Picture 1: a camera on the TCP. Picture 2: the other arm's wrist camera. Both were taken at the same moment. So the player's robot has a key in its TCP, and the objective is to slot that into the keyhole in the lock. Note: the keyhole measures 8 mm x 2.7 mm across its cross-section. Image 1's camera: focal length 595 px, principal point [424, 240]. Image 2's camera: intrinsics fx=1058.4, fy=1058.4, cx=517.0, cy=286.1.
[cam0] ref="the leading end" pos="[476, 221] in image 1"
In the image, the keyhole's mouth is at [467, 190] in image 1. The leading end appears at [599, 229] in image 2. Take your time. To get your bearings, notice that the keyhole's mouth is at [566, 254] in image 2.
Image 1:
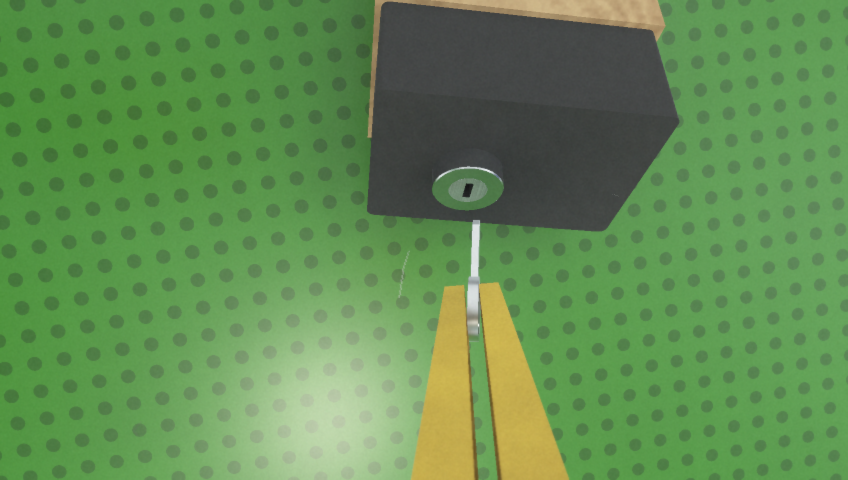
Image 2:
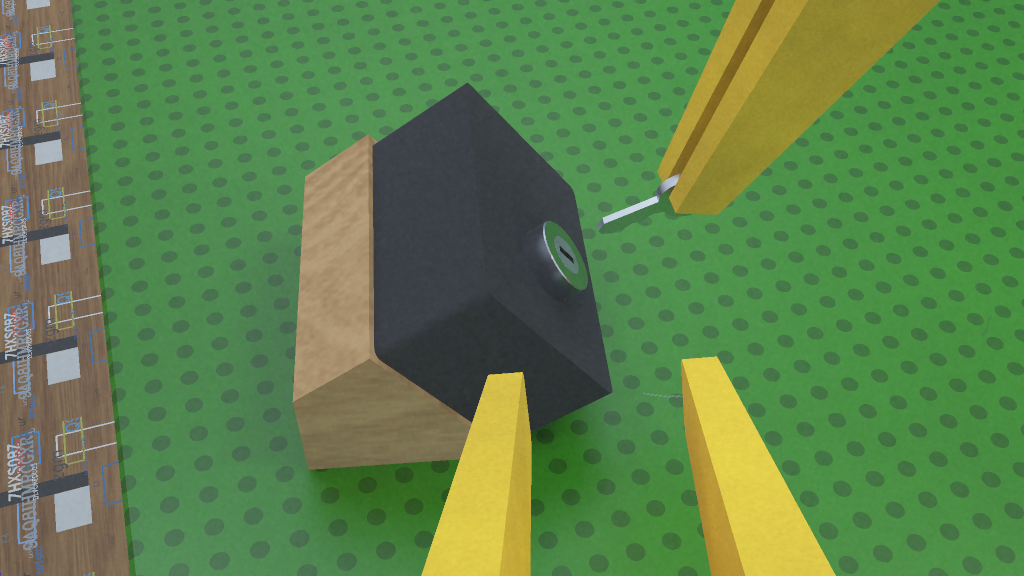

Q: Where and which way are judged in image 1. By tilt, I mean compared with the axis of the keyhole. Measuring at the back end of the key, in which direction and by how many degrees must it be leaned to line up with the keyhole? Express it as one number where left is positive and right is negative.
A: -3°

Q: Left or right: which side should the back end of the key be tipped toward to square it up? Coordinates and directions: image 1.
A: Right
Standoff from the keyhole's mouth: 13 mm

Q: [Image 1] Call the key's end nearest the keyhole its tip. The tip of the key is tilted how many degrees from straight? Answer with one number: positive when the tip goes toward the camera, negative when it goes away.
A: +8°

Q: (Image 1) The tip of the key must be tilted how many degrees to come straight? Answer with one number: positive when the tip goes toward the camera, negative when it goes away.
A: -8°
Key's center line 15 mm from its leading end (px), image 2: [642, 211]
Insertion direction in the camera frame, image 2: [-0.81, 0.45, 0.38]
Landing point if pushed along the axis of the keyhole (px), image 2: [564, 248]

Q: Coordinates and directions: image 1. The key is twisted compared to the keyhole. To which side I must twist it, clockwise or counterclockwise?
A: Clockwise
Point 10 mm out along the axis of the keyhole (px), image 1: [468, 214]
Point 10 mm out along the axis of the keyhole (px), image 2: [592, 240]
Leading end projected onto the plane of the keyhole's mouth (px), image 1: [475, 190]

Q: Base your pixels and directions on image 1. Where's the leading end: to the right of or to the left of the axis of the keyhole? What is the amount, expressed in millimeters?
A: Right, 3 mm

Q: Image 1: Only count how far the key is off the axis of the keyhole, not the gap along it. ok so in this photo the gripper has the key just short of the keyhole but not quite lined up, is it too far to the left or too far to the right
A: too far to the right
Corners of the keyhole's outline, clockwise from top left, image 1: [466, 183], [473, 183], [469, 197], [462, 196]
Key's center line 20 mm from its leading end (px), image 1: [474, 277]

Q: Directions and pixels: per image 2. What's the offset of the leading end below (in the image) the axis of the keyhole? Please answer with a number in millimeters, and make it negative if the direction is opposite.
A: -2

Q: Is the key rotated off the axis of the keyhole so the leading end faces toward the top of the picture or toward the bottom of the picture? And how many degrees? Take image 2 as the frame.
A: Up, 7°

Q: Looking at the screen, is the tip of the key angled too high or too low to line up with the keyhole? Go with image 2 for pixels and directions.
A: Too high
